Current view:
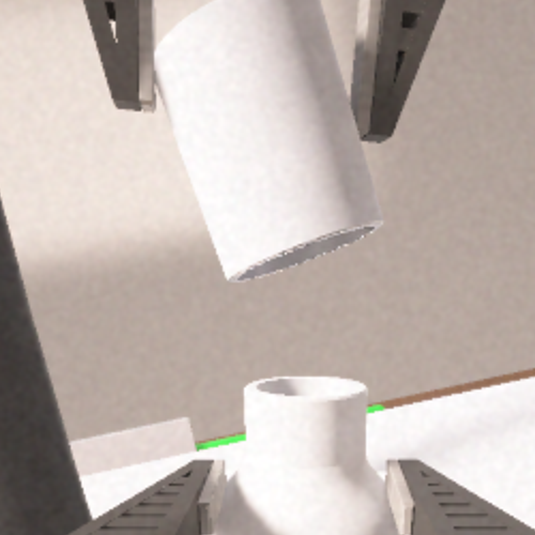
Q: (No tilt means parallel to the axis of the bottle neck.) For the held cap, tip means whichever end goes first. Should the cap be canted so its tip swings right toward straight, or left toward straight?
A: Left

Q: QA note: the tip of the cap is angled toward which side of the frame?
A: Right

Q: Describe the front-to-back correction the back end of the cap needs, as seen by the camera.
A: Leaning toward the camera

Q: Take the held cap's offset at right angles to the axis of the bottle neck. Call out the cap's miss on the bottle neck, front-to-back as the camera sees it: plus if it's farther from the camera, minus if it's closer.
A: -3.9 mm
